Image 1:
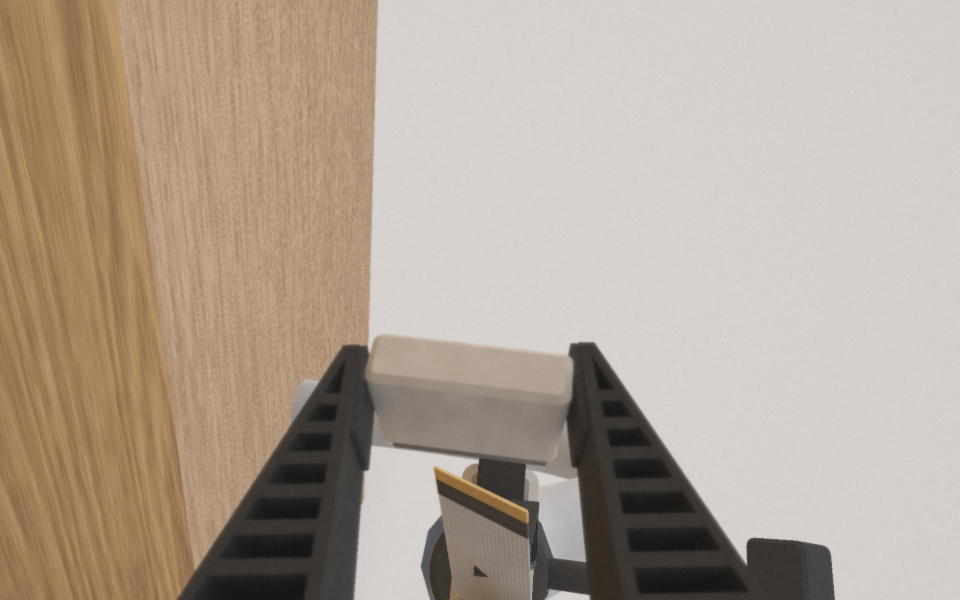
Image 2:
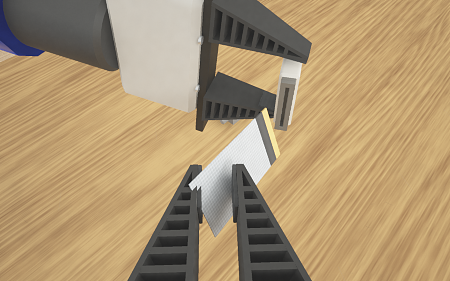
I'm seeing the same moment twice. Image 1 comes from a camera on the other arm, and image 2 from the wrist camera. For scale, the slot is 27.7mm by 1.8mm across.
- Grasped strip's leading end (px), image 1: (478, 488)
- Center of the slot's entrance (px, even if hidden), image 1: (471, 440)
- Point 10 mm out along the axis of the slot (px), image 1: (471, 458)
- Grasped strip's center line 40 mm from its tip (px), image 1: (489, 583)
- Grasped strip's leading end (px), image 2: (272, 131)
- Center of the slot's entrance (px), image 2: (283, 108)
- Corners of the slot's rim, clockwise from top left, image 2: (285, 87), (289, 88), (282, 127), (279, 126)
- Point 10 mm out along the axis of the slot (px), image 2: (281, 121)
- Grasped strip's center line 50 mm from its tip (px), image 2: (212, 200)
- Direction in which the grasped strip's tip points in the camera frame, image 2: [0.56, -0.55, 0.62]
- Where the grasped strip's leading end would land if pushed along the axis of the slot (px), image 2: (278, 104)
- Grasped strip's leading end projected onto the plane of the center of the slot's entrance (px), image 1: (478, 455)
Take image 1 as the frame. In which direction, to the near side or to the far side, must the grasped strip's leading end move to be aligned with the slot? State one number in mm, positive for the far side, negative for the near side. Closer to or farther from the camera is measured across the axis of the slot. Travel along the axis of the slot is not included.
3
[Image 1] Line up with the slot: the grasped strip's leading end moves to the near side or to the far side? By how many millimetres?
Far side, 3 mm
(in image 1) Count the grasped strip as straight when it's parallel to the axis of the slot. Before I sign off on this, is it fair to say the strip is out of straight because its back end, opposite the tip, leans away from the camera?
No
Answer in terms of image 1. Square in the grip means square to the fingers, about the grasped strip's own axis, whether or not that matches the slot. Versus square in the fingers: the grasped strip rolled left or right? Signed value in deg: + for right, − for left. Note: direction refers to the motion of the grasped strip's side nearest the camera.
-23.8
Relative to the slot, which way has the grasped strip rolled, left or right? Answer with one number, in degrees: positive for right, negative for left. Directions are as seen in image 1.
-24.9
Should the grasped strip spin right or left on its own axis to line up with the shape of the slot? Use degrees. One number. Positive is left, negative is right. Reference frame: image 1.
-24.9
